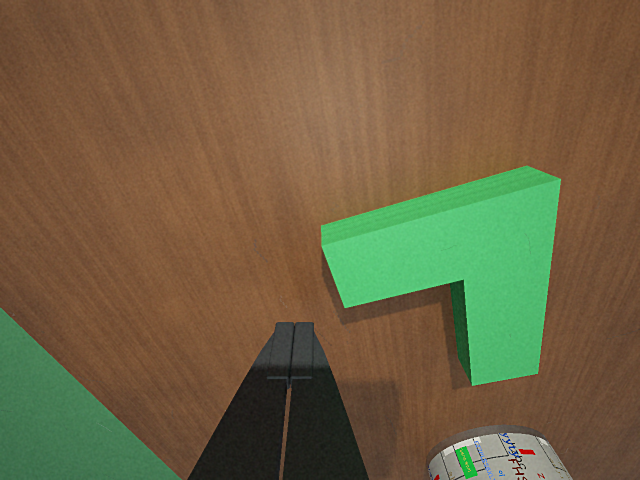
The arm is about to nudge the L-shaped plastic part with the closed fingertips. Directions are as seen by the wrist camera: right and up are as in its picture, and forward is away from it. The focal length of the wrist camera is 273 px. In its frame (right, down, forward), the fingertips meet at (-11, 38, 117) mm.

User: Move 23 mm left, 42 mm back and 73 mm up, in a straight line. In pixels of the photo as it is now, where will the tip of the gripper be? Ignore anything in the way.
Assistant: (198, 110)

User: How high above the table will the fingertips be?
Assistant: 11 mm

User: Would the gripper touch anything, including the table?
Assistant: No.

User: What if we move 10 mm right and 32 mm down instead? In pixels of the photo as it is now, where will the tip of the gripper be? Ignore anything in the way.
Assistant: (319, 401)

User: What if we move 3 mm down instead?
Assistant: (295, 334)
